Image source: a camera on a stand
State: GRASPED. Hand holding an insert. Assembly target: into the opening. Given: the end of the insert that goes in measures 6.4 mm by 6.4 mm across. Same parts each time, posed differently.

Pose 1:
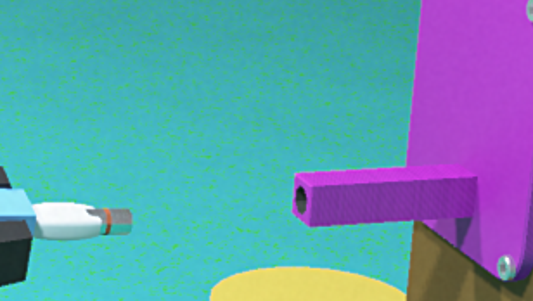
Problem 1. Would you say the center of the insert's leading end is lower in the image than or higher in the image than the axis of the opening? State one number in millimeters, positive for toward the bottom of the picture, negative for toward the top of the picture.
3

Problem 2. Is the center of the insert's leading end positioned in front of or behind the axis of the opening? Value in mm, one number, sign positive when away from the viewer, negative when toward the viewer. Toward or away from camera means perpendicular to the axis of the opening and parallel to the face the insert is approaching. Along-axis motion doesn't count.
-5

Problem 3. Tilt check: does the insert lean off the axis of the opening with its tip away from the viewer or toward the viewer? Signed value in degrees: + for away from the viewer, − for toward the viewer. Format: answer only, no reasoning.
2
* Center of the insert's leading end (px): x=128, y=221
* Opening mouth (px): x=301, y=200
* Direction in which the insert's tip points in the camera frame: [0.92, -0.01, 0.38]
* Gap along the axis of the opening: 50 mm

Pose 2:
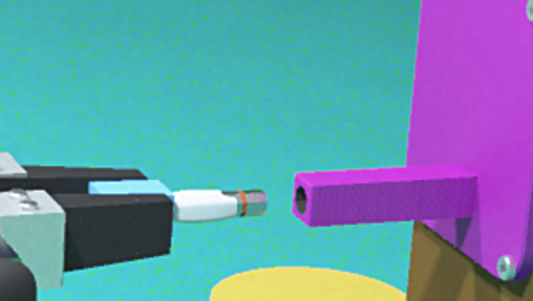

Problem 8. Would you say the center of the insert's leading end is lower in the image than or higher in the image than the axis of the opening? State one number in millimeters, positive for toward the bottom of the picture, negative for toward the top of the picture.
0

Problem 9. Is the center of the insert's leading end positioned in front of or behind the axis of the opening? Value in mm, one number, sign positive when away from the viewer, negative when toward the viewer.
0

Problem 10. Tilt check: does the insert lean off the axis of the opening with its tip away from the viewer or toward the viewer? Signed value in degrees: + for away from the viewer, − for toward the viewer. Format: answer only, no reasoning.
0
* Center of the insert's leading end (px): x=262, y=202
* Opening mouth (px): x=301, y=200
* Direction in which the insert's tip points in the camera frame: [0.93, -0.07, 0.36]
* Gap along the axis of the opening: 11 mm

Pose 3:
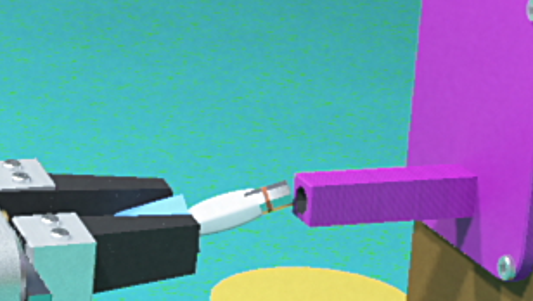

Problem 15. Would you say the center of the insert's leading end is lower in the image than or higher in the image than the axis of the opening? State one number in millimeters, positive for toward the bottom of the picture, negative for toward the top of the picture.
-2

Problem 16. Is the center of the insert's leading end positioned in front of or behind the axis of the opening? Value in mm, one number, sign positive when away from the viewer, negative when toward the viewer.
2

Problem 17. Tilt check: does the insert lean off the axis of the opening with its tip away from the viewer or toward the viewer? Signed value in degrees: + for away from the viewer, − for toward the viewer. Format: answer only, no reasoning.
-20
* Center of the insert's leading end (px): x=289, y=192
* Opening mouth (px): x=301, y=200
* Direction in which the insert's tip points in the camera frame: [0.95, -0.30, 0.00]
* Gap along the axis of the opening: 2 mm

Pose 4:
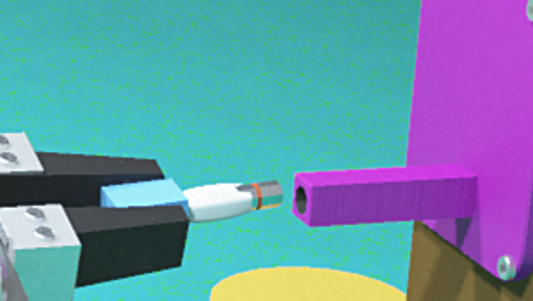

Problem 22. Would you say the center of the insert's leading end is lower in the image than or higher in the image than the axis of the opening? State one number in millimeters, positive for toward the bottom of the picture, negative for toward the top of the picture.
-2

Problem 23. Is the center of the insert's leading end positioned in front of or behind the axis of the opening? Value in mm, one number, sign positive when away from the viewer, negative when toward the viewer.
-10

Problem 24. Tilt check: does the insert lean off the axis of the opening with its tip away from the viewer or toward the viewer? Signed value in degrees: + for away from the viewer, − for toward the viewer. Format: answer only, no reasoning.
-2
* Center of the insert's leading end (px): x=277, y=193
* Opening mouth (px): x=301, y=200
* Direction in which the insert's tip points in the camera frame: [0.93, -0.16, 0.33]
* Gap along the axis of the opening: 11 mm

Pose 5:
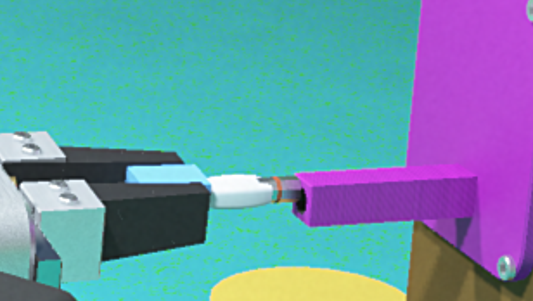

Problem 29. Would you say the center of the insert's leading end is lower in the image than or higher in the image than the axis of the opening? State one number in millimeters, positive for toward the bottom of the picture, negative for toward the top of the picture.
-3

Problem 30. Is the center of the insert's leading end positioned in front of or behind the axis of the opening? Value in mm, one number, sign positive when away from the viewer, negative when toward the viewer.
2

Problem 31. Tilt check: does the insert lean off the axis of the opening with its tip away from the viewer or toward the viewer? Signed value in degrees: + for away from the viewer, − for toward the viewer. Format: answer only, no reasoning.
0
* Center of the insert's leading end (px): x=297, y=188
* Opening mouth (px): x=301, y=200
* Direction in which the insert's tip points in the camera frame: [0.93, -0.07, 0.36]
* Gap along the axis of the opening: 0 mm

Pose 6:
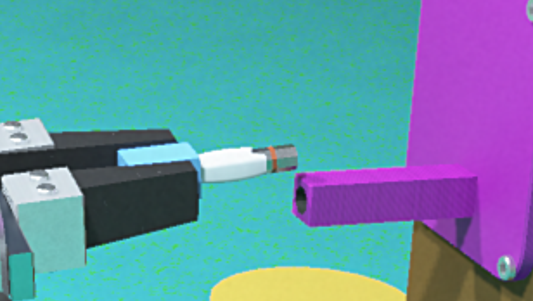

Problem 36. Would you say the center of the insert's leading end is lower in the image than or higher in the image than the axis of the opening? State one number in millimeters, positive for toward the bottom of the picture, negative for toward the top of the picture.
-11

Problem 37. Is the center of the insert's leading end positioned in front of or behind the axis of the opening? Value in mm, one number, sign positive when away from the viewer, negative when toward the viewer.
-2

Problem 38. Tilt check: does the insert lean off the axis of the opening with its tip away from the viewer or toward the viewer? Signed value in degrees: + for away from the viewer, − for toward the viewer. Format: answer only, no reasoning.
-7
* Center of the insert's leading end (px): x=294, y=156
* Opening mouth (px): x=301, y=200
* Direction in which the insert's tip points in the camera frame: [0.96, -0.14, 0.24]
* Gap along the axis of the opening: 2 mm

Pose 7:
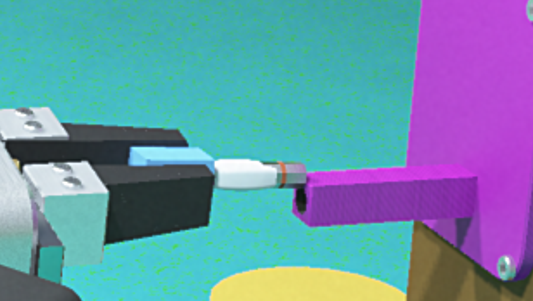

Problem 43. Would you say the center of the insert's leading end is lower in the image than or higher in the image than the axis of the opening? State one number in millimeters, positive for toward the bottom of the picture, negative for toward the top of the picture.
-7

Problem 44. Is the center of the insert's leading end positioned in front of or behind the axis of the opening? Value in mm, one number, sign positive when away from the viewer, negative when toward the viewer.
-2

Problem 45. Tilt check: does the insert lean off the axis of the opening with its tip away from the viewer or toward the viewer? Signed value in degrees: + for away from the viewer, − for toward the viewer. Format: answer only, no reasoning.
-1
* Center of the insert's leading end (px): x=302, y=175
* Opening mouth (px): x=301, y=200
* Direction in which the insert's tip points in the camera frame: [0.94, -0.02, 0.35]
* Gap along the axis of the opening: 0 mm

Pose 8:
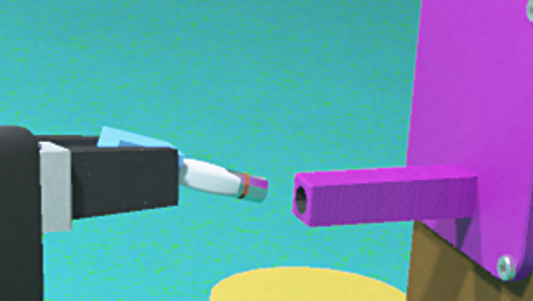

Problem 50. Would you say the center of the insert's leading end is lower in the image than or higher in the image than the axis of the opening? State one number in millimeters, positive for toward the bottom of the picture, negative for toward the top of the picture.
-3

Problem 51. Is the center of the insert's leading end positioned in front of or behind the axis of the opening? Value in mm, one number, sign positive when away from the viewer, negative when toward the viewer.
3

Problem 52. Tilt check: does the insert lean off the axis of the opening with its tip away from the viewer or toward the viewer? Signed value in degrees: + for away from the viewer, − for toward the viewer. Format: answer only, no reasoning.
4
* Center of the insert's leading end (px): x=262, y=190
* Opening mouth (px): x=301, y=200
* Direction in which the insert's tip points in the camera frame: [0.89, 0.18, 0.42]
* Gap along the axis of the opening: 9 mm
